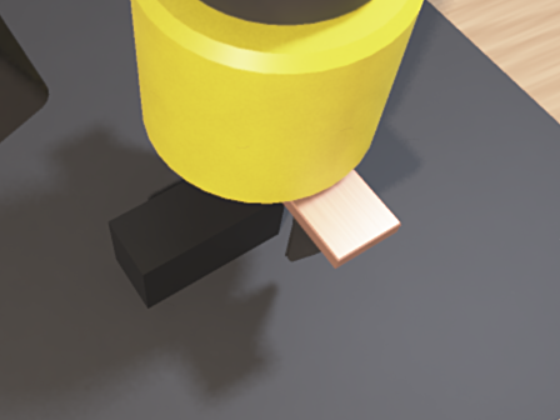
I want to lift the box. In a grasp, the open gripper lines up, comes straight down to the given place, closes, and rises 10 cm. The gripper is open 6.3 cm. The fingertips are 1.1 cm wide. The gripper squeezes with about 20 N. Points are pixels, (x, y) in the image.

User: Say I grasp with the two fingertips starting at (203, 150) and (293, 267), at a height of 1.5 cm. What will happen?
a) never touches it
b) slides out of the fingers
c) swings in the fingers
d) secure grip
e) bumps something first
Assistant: d
